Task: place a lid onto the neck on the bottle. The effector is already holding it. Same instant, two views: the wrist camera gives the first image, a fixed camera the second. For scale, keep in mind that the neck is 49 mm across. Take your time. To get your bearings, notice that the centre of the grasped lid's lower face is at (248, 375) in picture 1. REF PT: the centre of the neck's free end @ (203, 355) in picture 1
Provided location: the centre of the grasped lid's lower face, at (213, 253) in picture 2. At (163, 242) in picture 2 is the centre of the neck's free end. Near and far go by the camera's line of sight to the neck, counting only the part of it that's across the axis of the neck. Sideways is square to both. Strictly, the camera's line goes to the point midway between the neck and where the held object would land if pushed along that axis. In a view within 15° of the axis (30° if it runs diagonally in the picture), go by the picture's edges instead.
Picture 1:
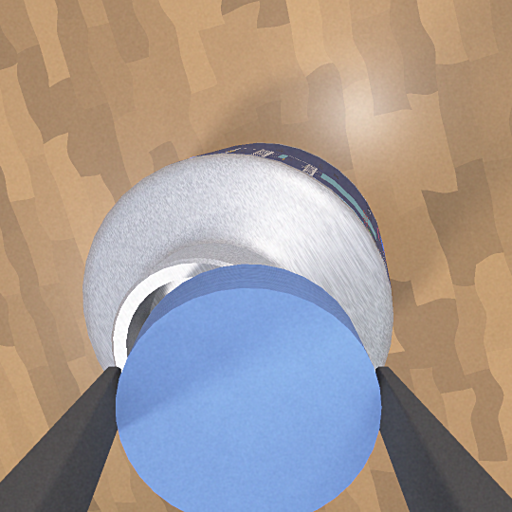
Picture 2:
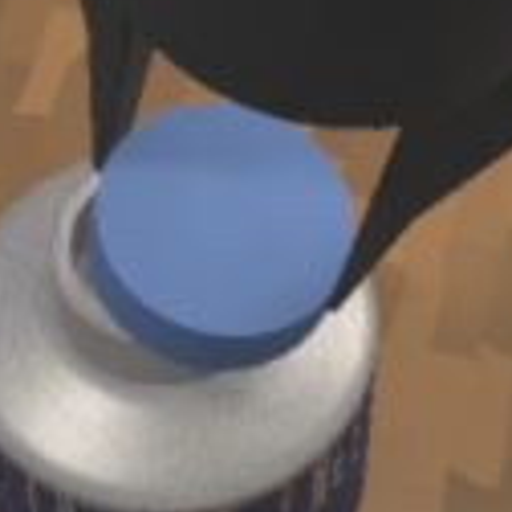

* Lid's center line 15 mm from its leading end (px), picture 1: (248, 410)
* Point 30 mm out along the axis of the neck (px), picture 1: (161, 421)
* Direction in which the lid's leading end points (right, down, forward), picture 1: [0.00, -0.24, 0.97]
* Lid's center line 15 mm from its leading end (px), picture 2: (224, 218)
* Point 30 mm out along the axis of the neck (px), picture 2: (161, 157)
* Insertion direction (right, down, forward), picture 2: [-0.01, 0.68, 0.73]
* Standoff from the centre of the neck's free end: 6.1 mm
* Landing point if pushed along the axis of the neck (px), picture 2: (213, 269)
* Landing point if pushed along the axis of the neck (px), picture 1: (253, 363)
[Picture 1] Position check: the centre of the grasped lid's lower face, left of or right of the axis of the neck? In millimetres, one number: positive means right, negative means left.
11.6
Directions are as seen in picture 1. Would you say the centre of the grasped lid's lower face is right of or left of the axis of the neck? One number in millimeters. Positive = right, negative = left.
11.6
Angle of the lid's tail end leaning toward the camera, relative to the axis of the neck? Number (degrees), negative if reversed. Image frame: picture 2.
6
